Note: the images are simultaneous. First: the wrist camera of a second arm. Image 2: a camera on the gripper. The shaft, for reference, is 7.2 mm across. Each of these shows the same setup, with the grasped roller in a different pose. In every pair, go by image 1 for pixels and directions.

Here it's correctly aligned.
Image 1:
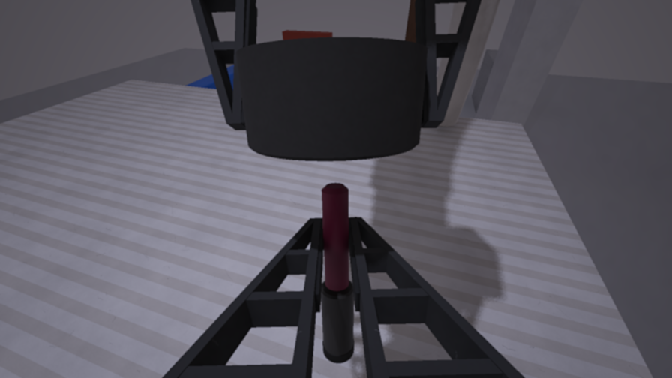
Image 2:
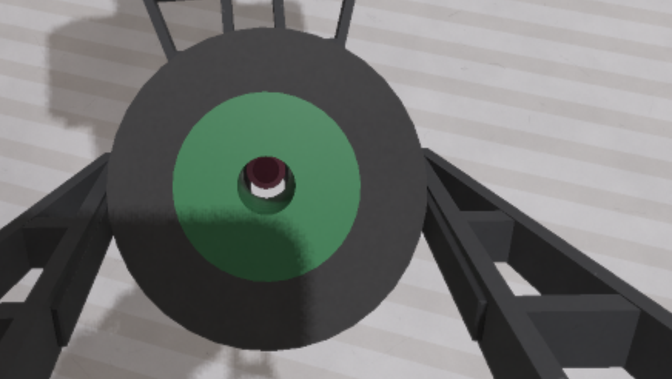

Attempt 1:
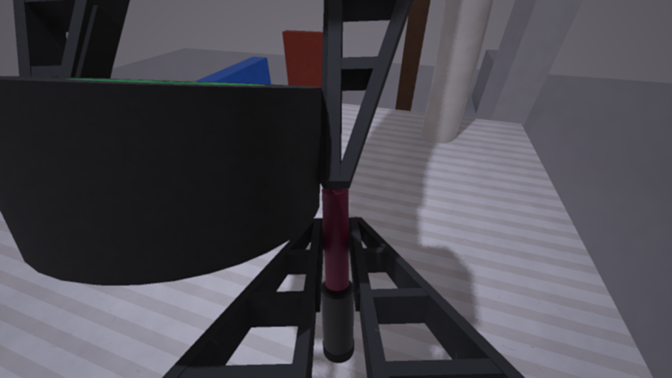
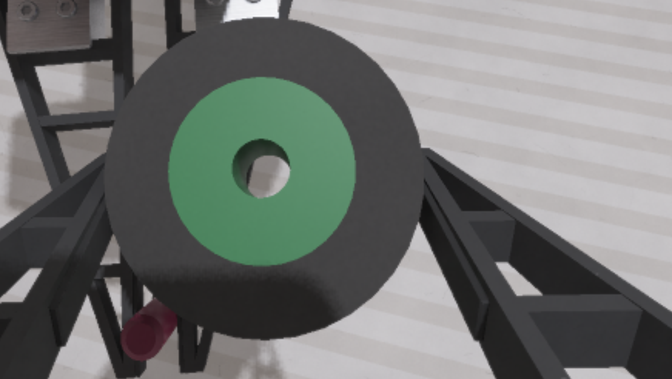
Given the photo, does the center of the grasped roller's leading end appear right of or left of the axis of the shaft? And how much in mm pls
Left, 27.4 mm
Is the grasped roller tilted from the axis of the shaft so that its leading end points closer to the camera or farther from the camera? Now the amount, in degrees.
Farther, 3°
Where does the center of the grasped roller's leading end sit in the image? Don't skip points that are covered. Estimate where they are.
(201, 204)
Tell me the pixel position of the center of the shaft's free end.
(335, 185)
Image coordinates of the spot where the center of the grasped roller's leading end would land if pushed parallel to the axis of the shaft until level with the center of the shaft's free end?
(206, 232)

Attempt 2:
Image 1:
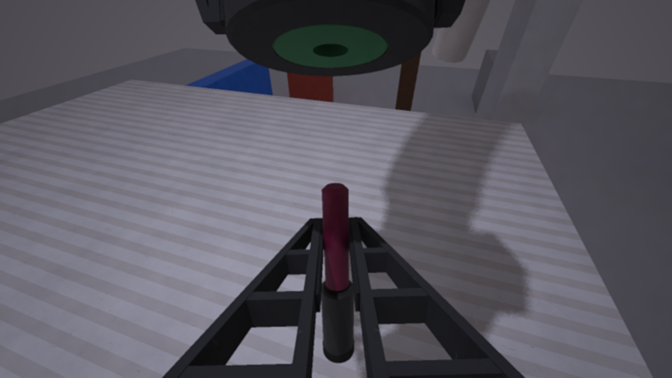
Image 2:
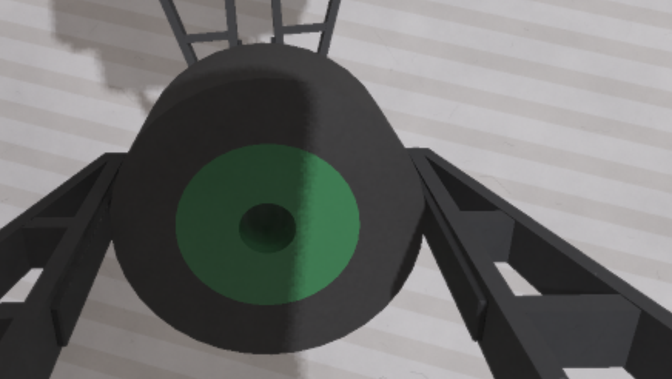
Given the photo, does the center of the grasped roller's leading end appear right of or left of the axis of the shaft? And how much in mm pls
Left, 0.3 mm
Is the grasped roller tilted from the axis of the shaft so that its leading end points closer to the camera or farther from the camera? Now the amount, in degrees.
Closer, 11°
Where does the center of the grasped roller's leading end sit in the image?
(330, 50)
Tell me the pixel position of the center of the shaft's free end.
(335, 185)
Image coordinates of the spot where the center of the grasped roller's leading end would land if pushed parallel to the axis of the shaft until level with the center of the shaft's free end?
(333, 190)

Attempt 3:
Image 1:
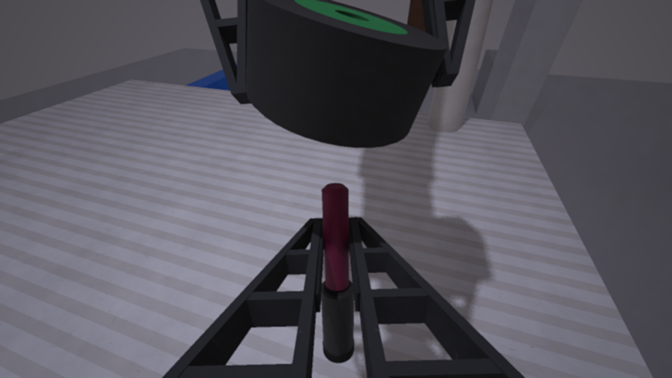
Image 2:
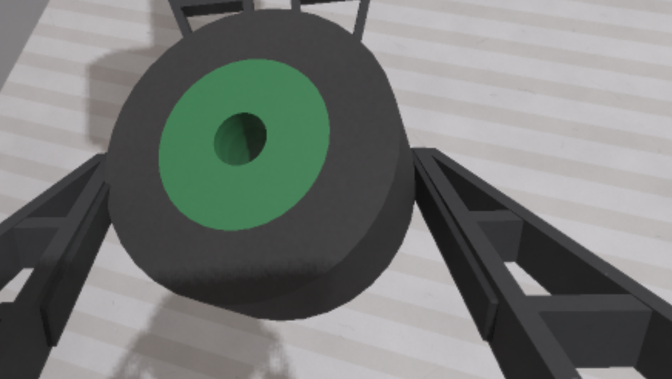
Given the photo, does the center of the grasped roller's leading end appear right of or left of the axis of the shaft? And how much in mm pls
Left, 0.4 mm
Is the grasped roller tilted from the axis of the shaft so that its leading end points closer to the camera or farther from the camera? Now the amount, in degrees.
Farther, 20°
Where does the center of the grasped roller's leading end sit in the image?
(331, 105)
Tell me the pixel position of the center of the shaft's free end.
(335, 185)
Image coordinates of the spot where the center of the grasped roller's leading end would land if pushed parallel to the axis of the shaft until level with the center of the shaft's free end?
(333, 181)

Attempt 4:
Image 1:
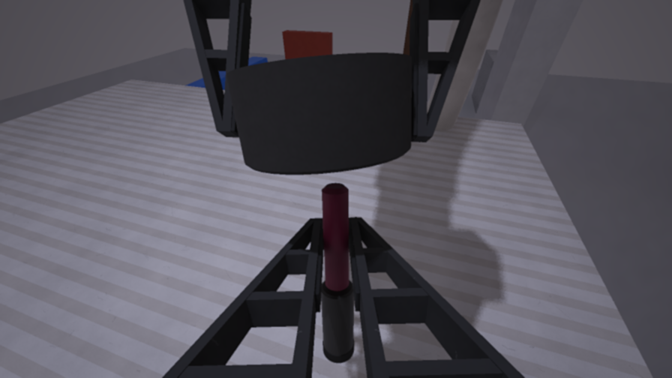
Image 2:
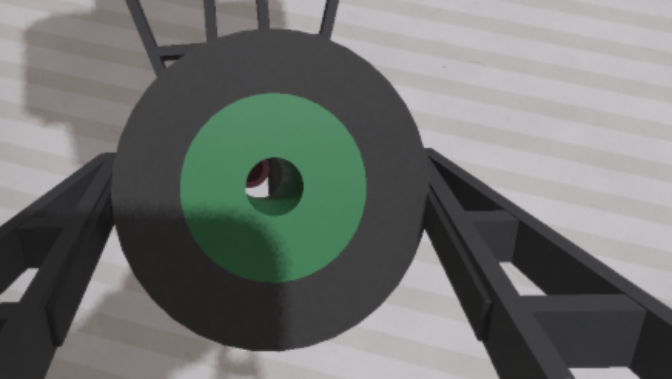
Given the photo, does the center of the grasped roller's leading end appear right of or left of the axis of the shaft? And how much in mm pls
Left, 1.6 mm
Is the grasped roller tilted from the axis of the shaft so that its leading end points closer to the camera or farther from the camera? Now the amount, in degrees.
Closer, 1°
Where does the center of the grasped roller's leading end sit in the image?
(328, 152)
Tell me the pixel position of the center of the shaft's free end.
(335, 185)
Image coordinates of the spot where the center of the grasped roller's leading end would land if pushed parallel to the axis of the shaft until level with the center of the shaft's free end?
(329, 185)

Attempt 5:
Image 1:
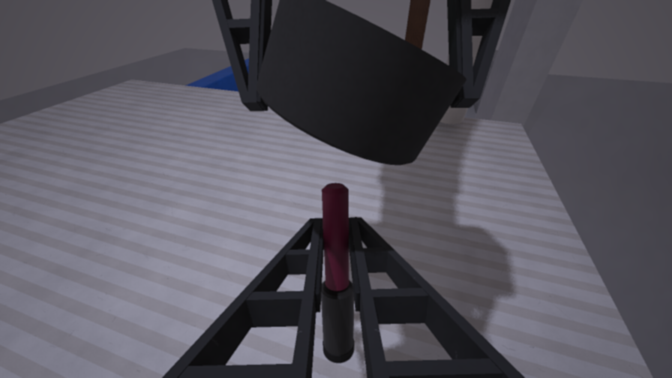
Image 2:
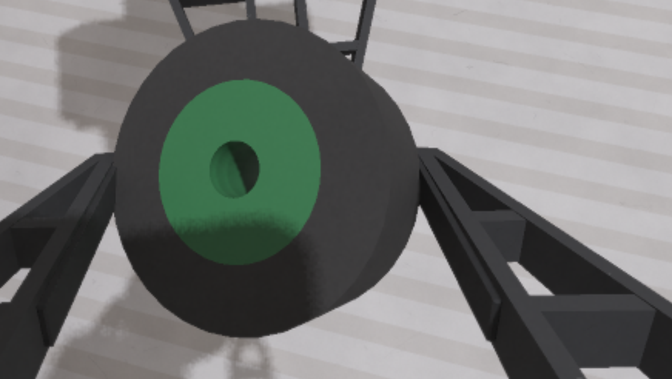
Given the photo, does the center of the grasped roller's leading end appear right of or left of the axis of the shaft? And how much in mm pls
Right, 1.5 mm
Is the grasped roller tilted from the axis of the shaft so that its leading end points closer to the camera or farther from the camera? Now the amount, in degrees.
Farther, 10°
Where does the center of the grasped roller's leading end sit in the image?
(339, 120)
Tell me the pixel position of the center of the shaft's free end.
(335, 185)
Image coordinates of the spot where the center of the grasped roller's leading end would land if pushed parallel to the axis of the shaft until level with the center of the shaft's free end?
(340, 185)
